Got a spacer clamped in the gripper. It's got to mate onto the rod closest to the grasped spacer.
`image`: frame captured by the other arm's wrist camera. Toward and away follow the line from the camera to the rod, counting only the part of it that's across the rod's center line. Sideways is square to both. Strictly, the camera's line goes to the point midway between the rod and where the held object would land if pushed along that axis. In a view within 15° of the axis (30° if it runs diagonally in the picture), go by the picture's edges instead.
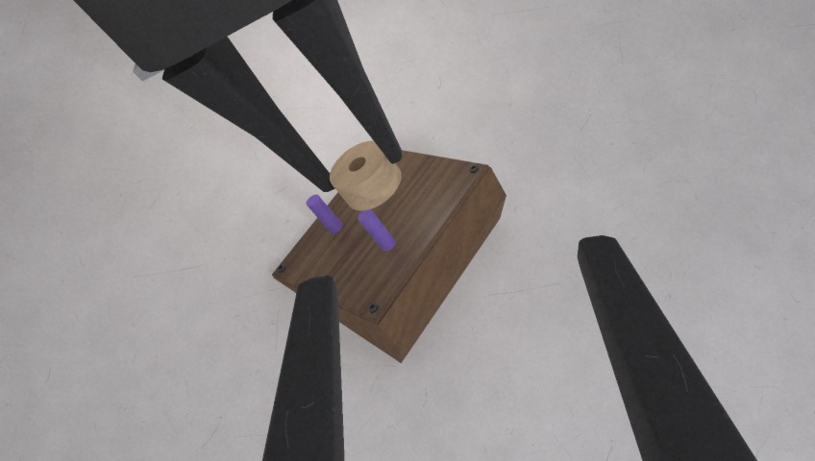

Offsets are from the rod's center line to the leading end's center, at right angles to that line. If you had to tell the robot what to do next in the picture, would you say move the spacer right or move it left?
I'd say move it left.
